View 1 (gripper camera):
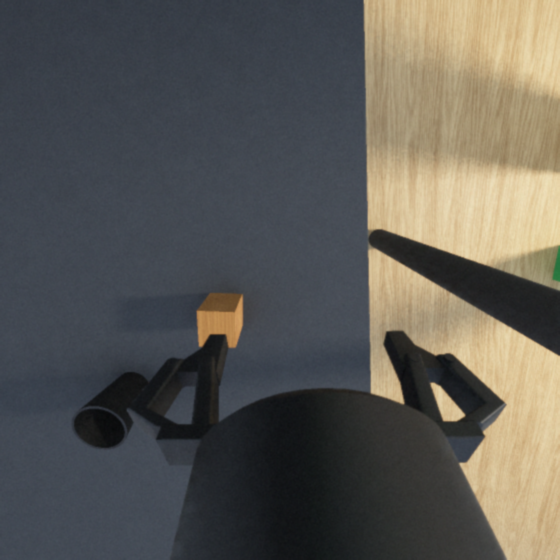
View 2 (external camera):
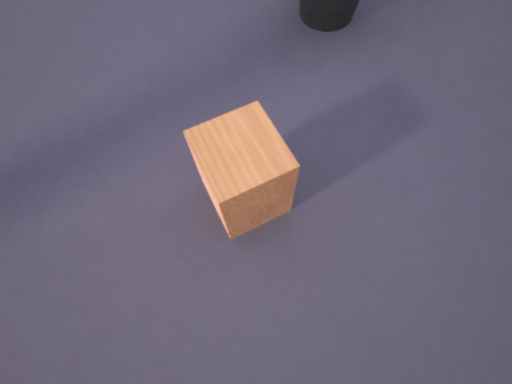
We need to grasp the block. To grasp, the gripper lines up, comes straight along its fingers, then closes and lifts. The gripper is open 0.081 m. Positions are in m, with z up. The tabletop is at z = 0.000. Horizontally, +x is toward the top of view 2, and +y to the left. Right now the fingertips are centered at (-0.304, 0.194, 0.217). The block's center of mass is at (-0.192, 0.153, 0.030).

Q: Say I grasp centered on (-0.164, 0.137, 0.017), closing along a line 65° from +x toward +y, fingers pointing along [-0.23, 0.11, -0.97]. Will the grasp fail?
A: Yes.
